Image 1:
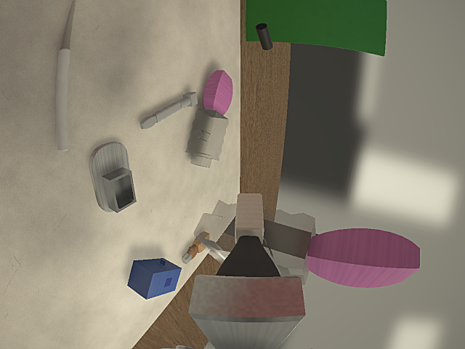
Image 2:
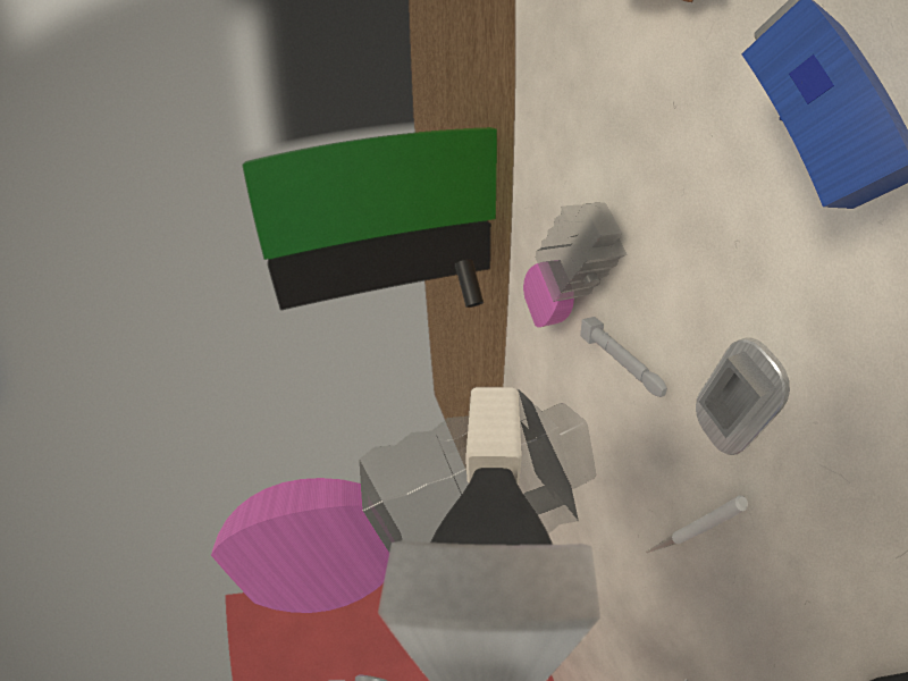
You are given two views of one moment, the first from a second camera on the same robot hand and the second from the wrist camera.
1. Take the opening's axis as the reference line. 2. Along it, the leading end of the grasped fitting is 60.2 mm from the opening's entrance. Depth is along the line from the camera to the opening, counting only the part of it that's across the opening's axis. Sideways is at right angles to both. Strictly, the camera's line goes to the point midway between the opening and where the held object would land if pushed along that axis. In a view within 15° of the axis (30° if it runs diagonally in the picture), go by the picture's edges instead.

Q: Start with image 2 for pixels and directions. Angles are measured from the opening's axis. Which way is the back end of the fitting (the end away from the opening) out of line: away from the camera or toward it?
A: Away from the camera
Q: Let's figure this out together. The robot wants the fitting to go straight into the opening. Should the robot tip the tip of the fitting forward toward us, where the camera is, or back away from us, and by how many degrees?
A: Back away from us, 8 degrees.
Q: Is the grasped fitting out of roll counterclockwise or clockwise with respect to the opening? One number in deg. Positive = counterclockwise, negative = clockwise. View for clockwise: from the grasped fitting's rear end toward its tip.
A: +29
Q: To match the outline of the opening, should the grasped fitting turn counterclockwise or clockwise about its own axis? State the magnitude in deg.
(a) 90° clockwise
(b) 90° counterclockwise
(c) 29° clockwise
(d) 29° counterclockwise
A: c
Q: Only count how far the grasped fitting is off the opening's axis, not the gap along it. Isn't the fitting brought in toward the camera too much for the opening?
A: Yes
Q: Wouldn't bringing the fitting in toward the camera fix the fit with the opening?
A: No
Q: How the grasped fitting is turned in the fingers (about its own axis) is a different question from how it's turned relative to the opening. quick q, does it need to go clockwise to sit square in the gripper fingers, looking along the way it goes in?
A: yes
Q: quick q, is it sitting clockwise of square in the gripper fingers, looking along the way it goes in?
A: no
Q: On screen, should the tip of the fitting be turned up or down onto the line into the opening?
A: down
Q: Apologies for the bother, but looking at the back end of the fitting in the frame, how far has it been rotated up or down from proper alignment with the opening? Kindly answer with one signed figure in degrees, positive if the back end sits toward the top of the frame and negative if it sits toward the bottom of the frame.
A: -6°
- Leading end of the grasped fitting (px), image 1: (206, 231)
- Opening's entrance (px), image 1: (124, 191)
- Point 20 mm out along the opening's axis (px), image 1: (144, 201)
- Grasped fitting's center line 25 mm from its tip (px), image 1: (250, 242)
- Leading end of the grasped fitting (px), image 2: (580, 439)
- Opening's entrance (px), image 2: (727, 399)
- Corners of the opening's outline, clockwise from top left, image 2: (728, 365), (754, 396), (725, 432), (703, 402)
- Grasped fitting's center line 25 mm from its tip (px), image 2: (490, 481)
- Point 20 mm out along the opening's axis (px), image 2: (688, 418)
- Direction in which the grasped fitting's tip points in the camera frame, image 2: [0.92, -0.36, 0.16]
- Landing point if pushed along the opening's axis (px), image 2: (728, 379)
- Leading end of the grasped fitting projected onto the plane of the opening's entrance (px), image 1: (130, 197)
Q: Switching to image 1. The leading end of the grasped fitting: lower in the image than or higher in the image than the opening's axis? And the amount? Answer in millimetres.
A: 1.4 mm lower
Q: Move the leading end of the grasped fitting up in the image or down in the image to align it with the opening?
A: Up
